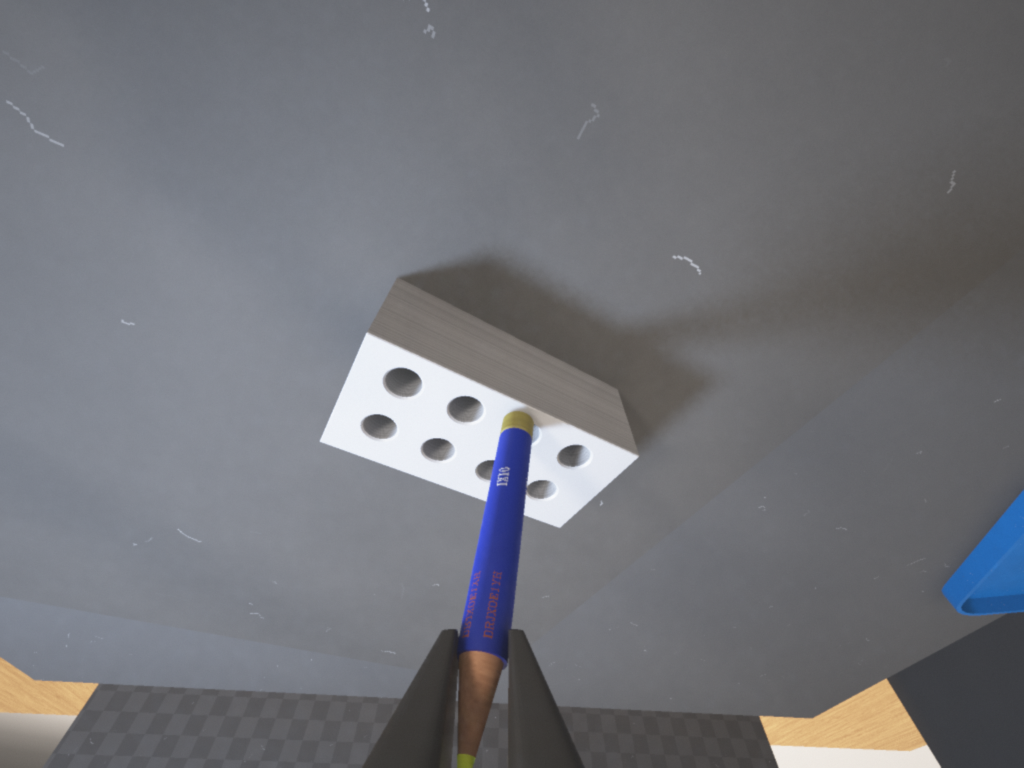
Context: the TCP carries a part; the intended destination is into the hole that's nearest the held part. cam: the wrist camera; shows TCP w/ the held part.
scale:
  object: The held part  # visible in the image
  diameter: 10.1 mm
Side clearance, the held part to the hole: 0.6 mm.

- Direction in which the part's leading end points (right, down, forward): [0.12, -0.59, 0.80]
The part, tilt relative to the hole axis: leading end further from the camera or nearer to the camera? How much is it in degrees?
1° further
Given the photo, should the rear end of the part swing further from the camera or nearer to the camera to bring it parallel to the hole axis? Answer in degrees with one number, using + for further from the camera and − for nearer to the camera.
1
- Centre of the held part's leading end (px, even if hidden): (518, 421)
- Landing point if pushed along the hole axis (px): (518, 419)
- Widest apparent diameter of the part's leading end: 25 px
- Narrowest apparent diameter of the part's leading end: 19 px
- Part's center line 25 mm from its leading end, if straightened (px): (519, 482)
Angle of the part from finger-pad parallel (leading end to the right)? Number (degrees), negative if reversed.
7
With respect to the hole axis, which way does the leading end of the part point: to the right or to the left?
Right
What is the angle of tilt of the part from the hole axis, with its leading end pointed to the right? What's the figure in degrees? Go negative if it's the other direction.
7
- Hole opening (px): (522, 435)
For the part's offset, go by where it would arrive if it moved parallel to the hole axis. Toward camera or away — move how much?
6.9 mm away from the camera.
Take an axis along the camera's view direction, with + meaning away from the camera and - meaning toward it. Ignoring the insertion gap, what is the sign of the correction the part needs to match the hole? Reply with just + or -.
+
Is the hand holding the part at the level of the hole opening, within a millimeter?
Yes
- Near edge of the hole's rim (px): (522, 422)
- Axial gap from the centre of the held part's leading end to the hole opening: 0.6 mm
